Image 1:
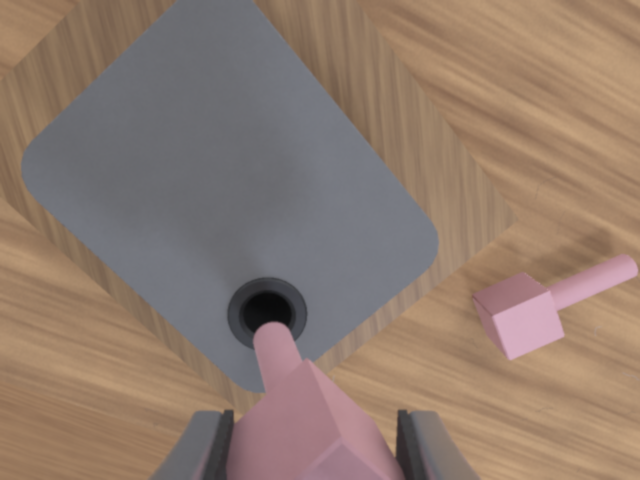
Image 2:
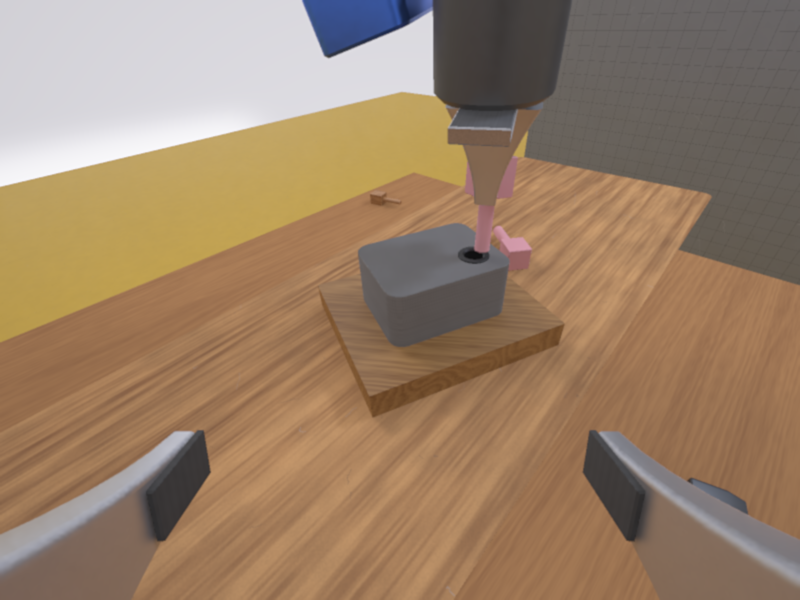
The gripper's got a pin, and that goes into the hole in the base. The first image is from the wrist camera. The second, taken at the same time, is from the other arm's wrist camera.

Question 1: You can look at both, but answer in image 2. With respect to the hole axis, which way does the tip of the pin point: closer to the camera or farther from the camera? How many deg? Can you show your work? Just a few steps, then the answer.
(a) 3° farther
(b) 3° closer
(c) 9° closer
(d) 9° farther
If it were straight, the pin would be seen about 60° from end-on
It's seen about 69° from end-on
Its rear end leans 69 - 60 = 9° farther from the camera, so its tip points closer to the camera
=> c
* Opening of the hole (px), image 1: [267, 316]
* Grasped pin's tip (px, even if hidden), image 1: [272, 338]
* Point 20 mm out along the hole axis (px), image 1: [266, 360]
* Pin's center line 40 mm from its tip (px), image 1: [311, 456]
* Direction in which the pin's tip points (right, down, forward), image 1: [-0.24, -0.27, 0.93]
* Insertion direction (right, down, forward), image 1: [-0.09, -0.28, 0.96]
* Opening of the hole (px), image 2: [473, 253]
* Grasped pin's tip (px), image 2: [481, 250]
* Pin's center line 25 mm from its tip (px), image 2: [486, 208]
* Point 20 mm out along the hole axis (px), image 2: [476, 223]
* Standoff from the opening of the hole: 2.5 mm
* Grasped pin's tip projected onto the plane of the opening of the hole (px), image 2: [481, 253]
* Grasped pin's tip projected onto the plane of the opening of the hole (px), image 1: [272, 333]
